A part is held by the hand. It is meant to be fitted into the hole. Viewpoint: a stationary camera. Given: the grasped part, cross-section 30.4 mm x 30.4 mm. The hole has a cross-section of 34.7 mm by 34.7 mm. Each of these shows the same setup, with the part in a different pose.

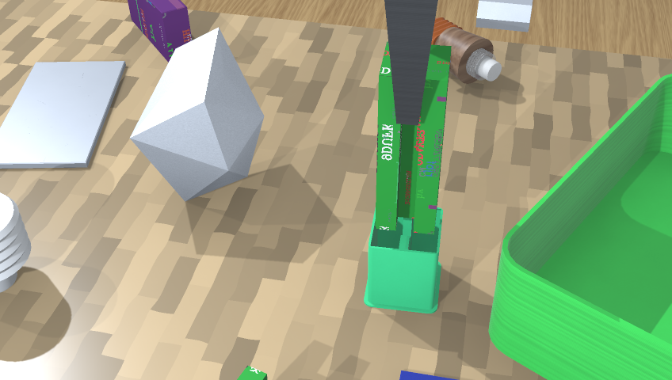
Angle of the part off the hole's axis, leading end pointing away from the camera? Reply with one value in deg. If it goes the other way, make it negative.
0.0
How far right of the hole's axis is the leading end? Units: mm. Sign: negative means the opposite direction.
0
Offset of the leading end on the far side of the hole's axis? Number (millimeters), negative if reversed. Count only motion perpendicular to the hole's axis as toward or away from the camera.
0
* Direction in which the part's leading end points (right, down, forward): [0.01, 0.76, 0.64]
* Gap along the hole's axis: 11 mm

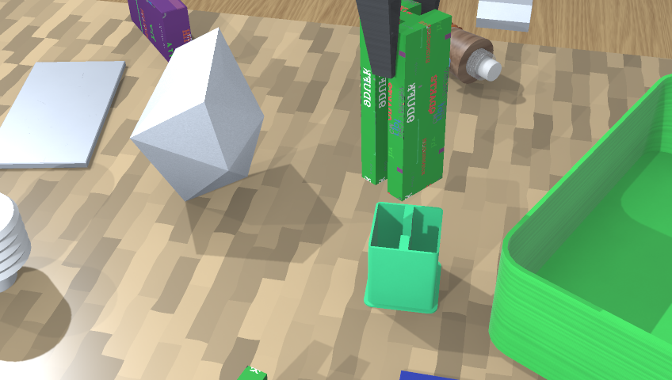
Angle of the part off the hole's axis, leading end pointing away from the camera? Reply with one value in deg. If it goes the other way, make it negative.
-4.0
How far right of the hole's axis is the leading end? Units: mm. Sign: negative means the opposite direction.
-4
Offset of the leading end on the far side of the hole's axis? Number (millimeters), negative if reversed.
+15
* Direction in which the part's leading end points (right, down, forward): [0.03, 0.81, 0.59]
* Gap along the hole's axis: 22 mm

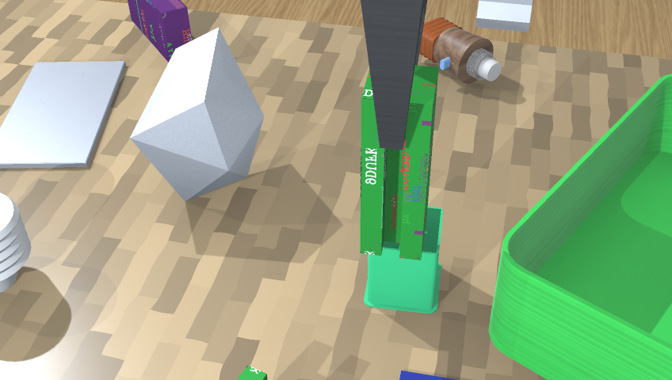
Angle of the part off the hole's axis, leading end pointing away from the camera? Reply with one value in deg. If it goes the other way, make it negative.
0.0
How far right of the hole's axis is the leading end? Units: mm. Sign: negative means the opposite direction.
-6
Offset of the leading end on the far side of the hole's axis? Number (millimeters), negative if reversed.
-19
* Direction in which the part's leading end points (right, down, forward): [0.01, 0.76, 0.64]
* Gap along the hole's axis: 11 mm

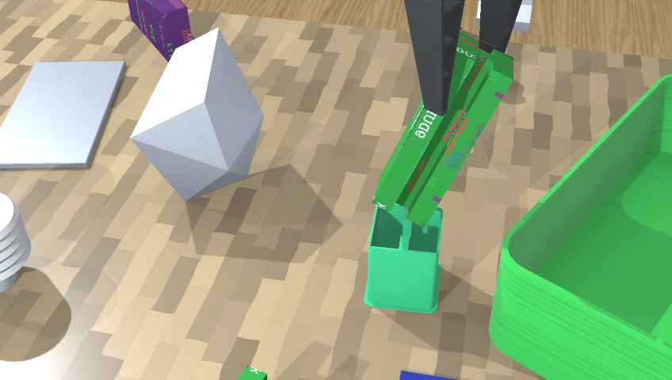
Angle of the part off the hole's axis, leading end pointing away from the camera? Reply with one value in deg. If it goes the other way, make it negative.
-8.7
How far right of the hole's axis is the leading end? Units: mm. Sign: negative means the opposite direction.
-3
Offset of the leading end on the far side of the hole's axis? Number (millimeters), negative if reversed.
+8
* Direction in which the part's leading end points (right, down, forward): [-0.39, 0.77, 0.51]
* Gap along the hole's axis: 11 mm

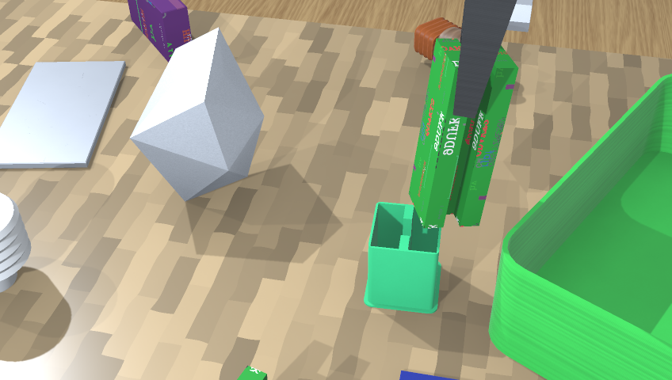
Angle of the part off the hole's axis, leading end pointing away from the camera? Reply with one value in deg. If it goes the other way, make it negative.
-4.9
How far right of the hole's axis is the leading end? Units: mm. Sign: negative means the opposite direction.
+19
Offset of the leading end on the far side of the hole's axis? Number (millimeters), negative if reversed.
+7
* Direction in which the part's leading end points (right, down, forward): [-0.09, 0.81, 0.59]
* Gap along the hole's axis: 9 mm

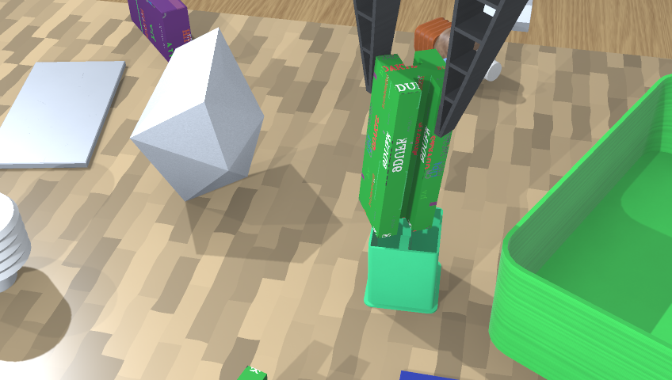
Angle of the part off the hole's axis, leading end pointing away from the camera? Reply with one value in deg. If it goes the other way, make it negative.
+2.7
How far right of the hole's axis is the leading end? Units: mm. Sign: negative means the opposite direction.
-7
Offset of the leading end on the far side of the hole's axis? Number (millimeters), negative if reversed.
+3
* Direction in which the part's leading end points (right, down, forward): [-0.07, 0.73, 0.68]
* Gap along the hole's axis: 6 mm

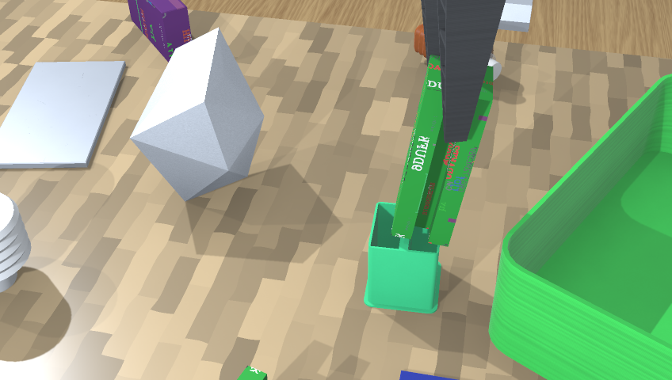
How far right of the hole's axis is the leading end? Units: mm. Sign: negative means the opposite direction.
+8
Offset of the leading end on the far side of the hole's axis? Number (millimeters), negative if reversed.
+2
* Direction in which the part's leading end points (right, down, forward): [-0.12, 0.75, 0.65]
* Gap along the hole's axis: 2 mm

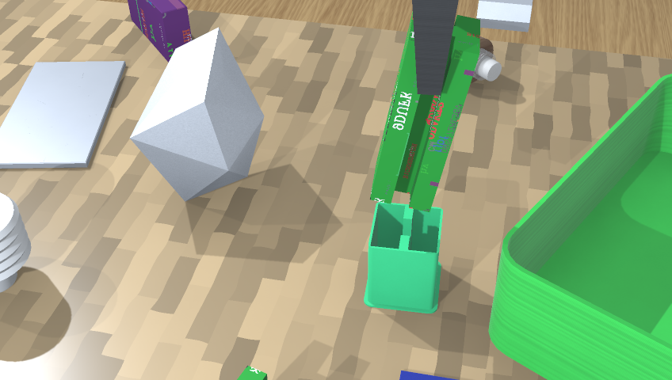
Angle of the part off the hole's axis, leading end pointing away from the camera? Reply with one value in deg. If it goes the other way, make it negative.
+0.8
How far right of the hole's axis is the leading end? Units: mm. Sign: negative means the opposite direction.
-3
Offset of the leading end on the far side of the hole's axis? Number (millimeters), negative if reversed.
-3
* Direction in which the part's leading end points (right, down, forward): [-0.15, 0.74, 0.66]
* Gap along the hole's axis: 31 mm
